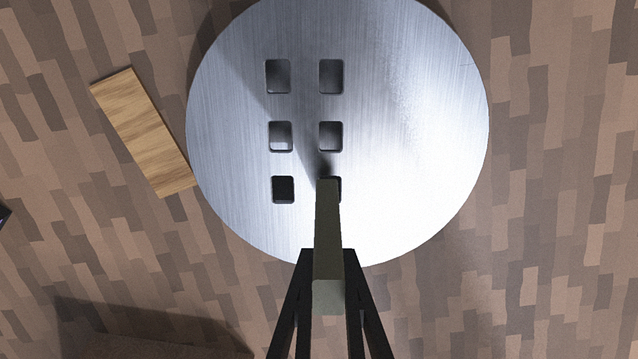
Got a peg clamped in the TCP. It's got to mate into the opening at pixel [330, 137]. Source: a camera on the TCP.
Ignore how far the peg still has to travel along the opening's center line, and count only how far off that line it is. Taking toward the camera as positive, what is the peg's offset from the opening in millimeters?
-24.1 mm
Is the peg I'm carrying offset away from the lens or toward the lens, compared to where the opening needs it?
It's offset away from the lens.
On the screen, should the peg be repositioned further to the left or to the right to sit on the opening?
It should be repositioned further to the right.
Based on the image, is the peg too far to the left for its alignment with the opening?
Yes
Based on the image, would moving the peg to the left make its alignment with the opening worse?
Yes
